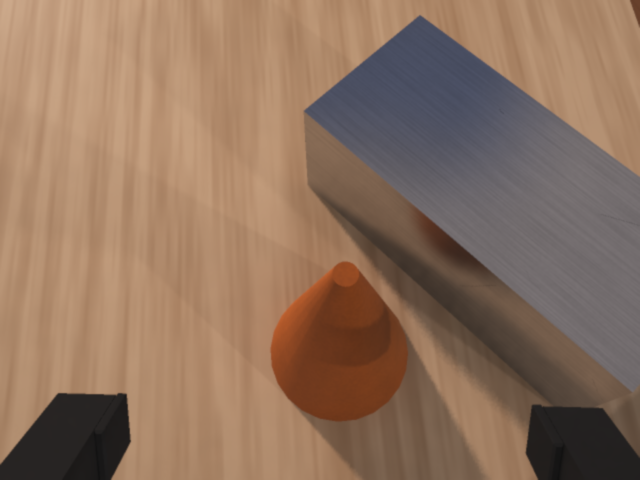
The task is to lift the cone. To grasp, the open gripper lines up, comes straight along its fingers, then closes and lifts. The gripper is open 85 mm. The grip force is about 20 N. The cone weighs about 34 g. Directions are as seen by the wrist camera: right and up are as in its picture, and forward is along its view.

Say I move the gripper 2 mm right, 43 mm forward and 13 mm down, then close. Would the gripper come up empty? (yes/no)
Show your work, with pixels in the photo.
Open fingertips: (182, 419) and (484, 428)
Their height above the table: 11 mm
Way in: clear.
Between the pads: nothing. They close 2 mm short of it.
Answer: yes

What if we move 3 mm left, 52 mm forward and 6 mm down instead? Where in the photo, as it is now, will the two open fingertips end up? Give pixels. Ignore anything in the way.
(172, 389) and (459, 397)

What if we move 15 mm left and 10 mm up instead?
(58, 371) and (456, 381)

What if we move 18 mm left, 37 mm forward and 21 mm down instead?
(104, 454) and (415, 463)
